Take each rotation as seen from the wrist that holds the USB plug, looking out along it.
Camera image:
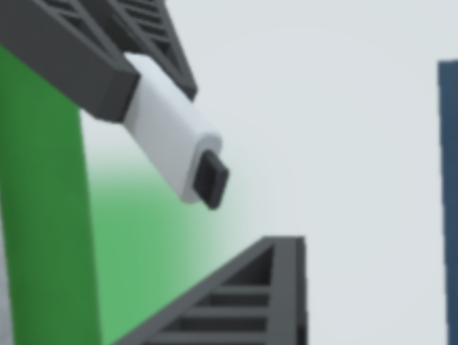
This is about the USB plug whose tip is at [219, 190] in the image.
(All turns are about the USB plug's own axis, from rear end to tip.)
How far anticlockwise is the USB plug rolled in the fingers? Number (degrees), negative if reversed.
-8
